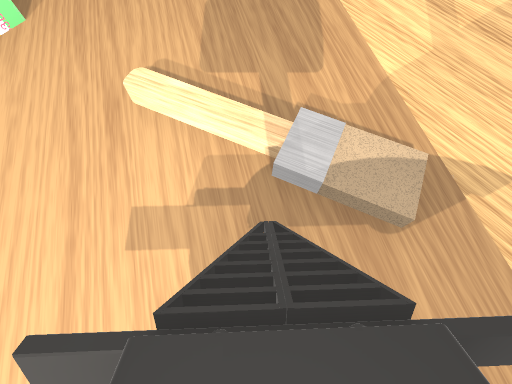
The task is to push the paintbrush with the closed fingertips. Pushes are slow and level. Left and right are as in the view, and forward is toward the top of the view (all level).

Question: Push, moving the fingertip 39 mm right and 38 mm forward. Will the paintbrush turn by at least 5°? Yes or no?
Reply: Yes
